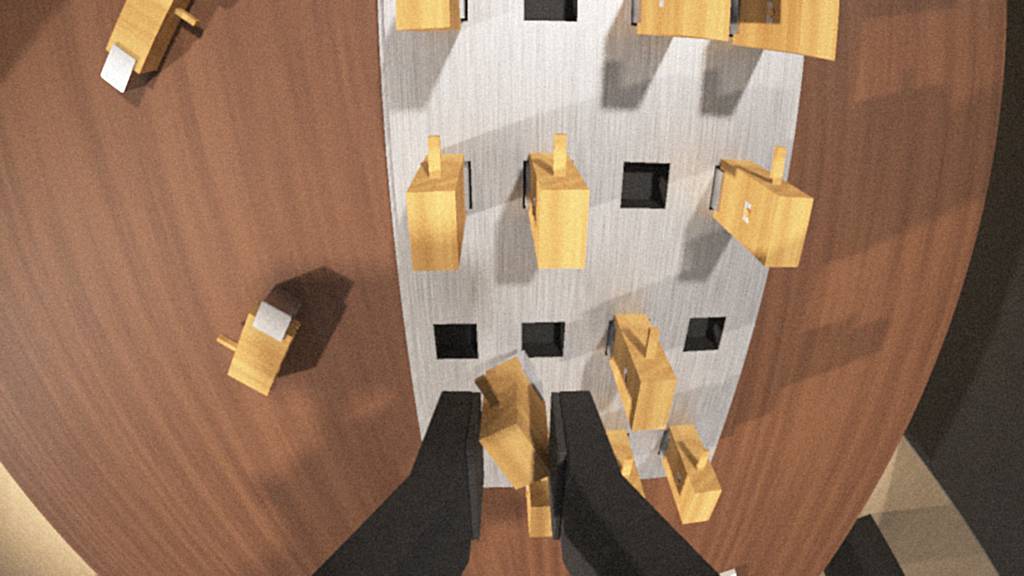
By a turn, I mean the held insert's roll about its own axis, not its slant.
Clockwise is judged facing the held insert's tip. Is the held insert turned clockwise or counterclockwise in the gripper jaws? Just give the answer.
Clockwise
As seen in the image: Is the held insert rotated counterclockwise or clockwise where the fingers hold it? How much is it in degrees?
29 degrees counterclockwise
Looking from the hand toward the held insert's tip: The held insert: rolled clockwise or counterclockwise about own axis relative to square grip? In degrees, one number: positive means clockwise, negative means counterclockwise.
-29
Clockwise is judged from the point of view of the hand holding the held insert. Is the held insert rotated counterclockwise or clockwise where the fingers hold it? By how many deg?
29 degrees counterclockwise
